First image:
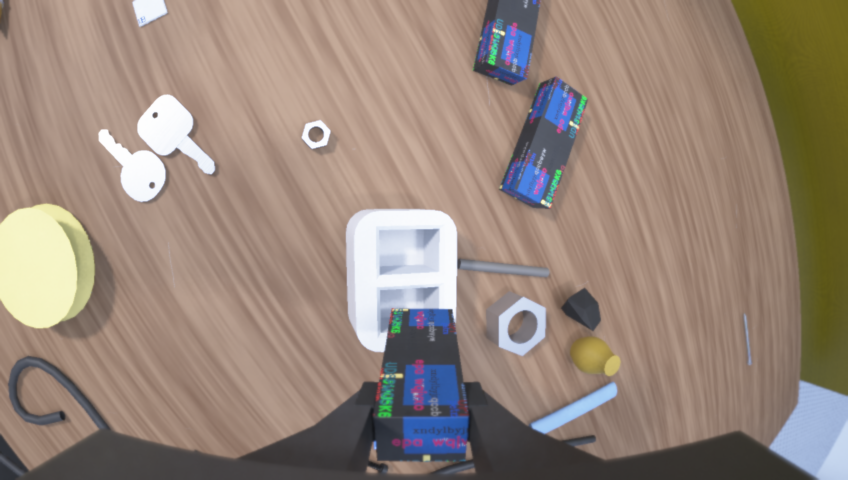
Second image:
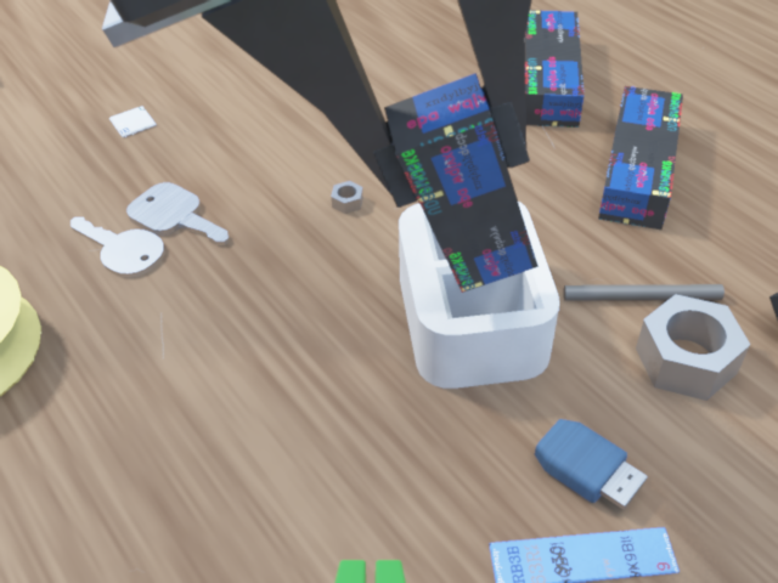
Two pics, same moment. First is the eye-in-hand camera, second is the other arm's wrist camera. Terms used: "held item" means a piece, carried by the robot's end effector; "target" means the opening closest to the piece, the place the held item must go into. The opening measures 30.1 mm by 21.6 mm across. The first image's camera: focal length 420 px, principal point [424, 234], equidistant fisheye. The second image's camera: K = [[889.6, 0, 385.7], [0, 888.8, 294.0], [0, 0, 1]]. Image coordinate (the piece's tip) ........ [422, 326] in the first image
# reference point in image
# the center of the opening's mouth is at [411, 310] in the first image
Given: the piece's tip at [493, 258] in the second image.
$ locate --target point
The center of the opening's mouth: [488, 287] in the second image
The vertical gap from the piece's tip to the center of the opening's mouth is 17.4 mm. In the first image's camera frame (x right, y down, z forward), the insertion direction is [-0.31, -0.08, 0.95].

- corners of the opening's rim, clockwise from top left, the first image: [380, 291], [440, 287], [440, 328], [381, 334]
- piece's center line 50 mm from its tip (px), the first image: [421, 391]
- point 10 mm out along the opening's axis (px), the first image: [417, 316]
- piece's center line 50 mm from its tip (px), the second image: [458, 170]
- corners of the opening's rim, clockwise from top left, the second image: [441, 270], [523, 261], [537, 305], [452, 314]
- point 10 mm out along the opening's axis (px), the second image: [490, 267]
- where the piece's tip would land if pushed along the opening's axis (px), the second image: [490, 293]
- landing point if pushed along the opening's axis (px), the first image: [411, 316]
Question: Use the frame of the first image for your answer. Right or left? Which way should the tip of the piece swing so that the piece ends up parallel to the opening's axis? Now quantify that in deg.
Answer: left, 18°
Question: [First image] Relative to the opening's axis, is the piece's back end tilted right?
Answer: no
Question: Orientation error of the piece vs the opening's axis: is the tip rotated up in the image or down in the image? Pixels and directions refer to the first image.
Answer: up
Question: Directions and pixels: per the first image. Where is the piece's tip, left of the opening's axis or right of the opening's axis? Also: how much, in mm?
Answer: left, 0.1 mm
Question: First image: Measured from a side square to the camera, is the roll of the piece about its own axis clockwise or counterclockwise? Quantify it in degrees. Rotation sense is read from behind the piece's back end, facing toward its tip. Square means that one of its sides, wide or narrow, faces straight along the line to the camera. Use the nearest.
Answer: counterclockwise, 1°
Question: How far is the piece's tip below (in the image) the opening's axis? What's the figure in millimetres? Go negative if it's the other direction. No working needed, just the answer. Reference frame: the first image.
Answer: 2.8
